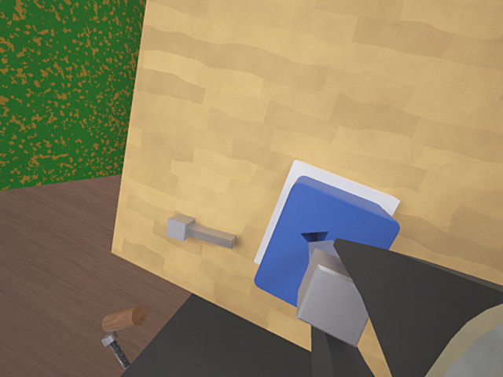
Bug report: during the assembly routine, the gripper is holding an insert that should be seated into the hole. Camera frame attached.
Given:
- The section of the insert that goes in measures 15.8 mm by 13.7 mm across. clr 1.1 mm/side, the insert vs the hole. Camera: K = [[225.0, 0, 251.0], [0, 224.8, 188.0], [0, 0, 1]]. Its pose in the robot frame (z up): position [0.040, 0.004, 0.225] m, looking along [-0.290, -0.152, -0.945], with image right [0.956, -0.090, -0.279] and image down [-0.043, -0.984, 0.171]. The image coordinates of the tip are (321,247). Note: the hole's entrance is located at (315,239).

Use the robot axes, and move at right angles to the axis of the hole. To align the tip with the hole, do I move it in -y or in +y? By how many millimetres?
2.1 mm +y
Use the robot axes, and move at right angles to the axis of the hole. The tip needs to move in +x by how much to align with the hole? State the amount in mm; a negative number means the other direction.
-4.0
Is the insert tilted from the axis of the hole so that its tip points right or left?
left
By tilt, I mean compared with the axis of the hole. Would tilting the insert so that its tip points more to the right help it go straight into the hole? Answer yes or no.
yes
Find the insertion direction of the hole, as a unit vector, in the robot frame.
[0.00, 0.00, -1.00]
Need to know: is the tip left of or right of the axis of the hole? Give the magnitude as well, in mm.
4.1 mm right
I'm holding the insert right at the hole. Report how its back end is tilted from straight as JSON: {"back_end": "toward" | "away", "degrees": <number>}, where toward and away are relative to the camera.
{"back_end": "toward", "degrees": 9.7}
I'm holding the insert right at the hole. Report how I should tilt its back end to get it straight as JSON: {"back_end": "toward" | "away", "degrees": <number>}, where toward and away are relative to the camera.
{"back_end": "away", "degrees": 9.7}
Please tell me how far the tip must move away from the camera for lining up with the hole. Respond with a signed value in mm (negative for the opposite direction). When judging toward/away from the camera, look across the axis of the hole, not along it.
-2.0
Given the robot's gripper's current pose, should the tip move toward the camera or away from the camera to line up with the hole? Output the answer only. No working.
toward
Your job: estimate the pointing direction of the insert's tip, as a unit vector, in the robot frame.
[-0.06, -0.17, -0.98]
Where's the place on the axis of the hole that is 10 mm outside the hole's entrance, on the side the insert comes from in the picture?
(315,245)
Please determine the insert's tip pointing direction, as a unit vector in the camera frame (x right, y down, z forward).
[0.23, 0.00, 0.97]
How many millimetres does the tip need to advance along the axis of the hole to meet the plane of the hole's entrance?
8.1 mm
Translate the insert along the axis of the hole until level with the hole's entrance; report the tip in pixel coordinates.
(321,242)
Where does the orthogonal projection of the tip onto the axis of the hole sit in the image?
(315,244)
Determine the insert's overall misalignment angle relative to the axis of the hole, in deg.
10.1
